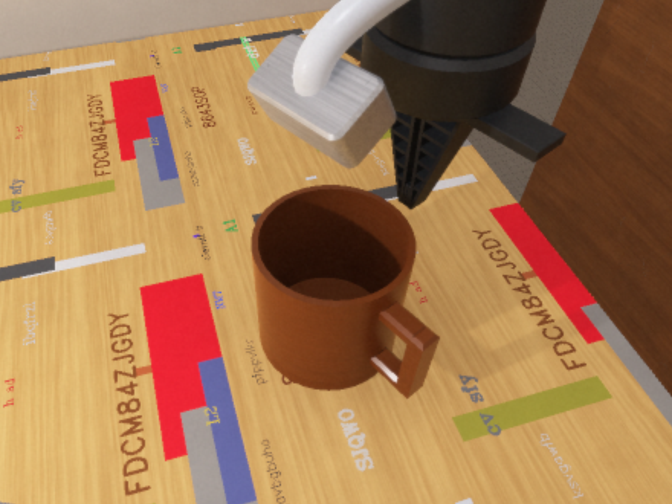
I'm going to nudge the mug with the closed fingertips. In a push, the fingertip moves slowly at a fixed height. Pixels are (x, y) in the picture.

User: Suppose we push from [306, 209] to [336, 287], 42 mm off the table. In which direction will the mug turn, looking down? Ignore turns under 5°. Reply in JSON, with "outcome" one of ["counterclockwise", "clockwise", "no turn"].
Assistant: {"outcome": "no turn"}
